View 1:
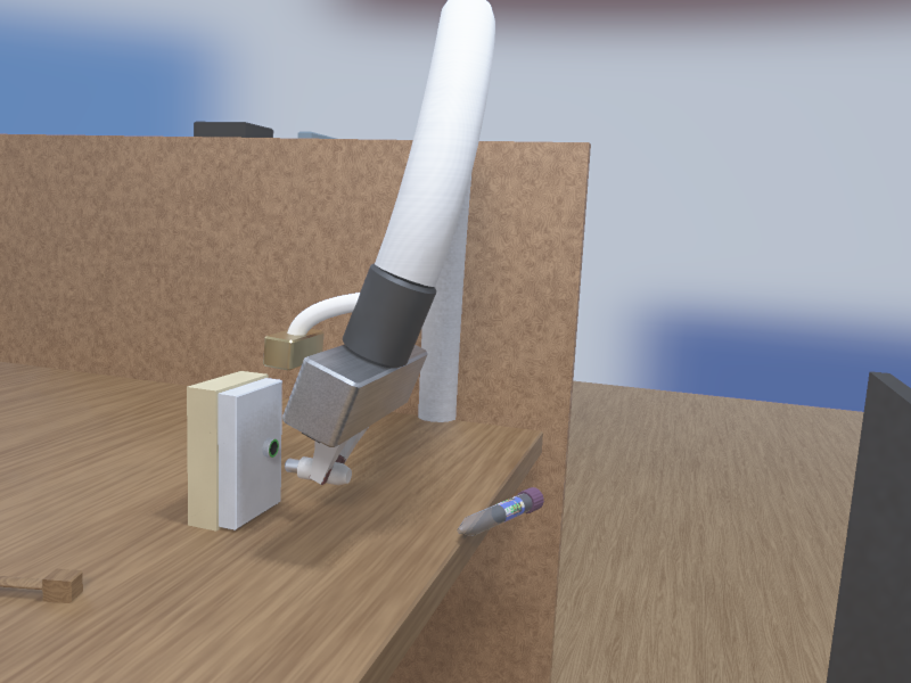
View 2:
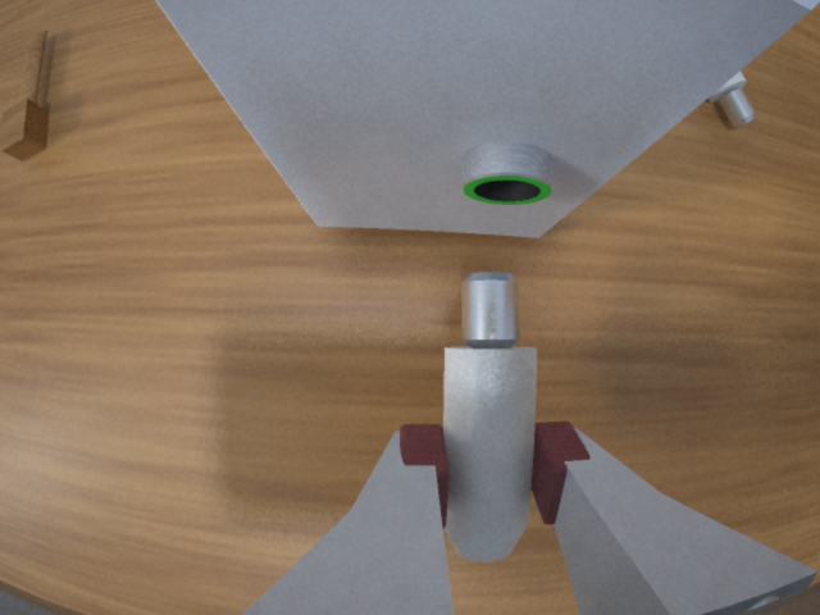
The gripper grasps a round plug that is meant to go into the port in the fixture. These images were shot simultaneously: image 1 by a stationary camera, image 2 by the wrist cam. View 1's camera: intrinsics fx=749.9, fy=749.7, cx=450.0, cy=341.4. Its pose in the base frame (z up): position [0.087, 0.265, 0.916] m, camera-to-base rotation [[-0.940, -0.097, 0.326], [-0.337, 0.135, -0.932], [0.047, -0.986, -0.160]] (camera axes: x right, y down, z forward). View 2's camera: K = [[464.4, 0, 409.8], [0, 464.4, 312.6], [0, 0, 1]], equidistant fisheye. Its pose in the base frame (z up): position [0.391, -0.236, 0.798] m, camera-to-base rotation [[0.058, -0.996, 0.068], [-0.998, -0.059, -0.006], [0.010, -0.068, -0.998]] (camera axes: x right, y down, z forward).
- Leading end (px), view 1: (286, 464)
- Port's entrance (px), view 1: (273, 448)
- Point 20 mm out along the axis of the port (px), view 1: (295, 451)
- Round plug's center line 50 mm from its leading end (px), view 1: (342, 474)
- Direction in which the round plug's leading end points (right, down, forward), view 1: [-0.95, -0.12, 0.28]
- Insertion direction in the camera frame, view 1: [-0.94, -0.10, 0.32]
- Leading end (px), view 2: (490, 274)
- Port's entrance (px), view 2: (507, 191)
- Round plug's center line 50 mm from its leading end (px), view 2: (484, 525)
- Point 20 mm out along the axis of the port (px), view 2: (505, 307)
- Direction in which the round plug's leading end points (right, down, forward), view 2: [0.01, -1.00, 0.04]
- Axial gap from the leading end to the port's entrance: 12.8 mm
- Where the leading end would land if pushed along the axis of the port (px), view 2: (492, 210)
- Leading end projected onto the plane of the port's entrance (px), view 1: (273, 462)
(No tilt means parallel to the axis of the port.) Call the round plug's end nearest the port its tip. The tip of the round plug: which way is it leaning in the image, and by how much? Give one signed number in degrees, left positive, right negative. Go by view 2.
2°
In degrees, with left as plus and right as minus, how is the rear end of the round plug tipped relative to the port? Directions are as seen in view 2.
-2°
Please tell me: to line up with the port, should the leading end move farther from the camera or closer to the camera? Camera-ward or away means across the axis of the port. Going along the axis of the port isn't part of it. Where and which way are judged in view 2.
Closer
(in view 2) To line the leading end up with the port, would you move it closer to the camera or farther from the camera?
Closer
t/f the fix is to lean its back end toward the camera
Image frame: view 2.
true
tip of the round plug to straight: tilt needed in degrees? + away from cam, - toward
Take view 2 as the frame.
+2°
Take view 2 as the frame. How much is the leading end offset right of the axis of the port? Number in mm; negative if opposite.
-2.8
